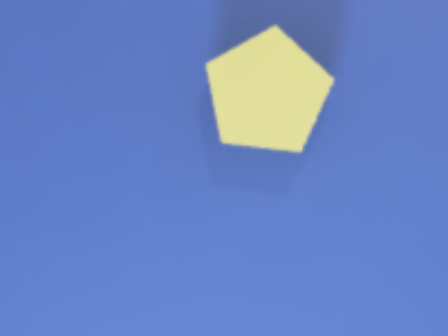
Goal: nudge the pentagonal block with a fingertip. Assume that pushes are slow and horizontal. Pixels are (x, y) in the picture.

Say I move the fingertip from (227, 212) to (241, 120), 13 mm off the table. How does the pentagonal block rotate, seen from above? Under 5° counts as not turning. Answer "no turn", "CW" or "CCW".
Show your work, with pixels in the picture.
In the picture, it goes mostly up.
The center of mass is at (268, 94).
The push's line passes left of the center of mass.
Pushing up, left of the center of mass, turns it clockwise.
Answer: CW
